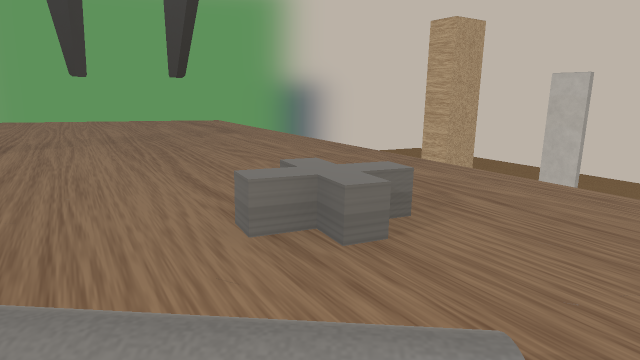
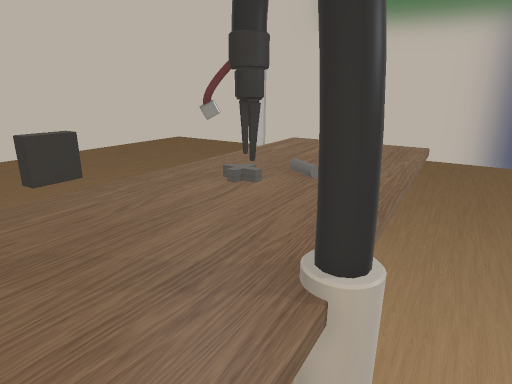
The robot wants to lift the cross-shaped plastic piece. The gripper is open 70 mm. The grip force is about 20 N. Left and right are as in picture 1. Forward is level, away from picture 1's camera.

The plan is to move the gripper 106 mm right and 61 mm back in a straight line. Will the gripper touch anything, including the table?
No
